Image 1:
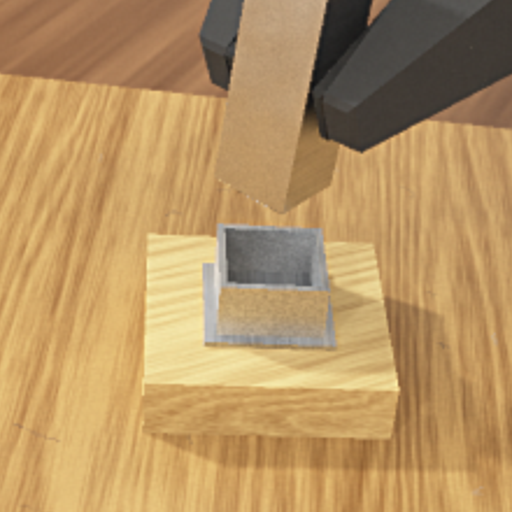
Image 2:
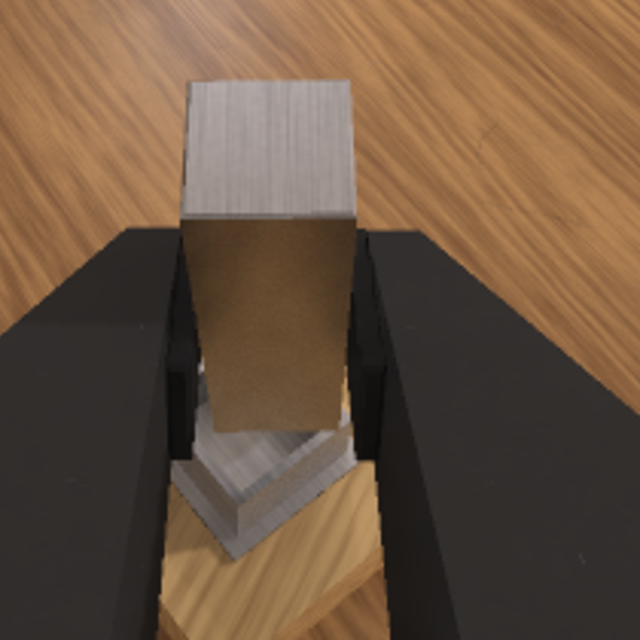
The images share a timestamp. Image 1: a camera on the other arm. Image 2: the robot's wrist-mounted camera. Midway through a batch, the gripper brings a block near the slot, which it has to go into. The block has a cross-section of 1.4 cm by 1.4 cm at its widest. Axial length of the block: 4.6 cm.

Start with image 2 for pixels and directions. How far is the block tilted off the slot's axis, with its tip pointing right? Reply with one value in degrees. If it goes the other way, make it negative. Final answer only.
3
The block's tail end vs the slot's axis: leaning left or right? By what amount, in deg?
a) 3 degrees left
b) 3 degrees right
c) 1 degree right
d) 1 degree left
a
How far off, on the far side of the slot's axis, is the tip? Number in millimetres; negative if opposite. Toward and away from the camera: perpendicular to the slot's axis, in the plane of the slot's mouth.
-1.9
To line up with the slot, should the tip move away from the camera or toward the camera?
away
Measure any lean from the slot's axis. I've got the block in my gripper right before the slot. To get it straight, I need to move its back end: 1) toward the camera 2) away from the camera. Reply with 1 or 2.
2
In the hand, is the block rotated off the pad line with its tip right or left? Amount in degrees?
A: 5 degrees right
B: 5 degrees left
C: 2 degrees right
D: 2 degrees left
C
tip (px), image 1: [272, 183]
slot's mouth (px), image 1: [272, 256]
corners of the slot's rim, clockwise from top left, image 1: [224, 228], [315, 232], [322, 286], [227, 283]
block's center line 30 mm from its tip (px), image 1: [305, 17]
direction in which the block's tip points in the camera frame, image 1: [-0.20, 0.78, 0.59]
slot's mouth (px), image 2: [250, 407]
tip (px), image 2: [276, 374]
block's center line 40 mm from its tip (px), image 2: [270, 182]
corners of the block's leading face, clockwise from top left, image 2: [218, 320], [335, 319], [339, 432], [214, 433]
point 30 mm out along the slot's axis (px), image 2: [256, 276]
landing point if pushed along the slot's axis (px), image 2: [273, 423]
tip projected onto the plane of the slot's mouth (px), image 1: [266, 245]
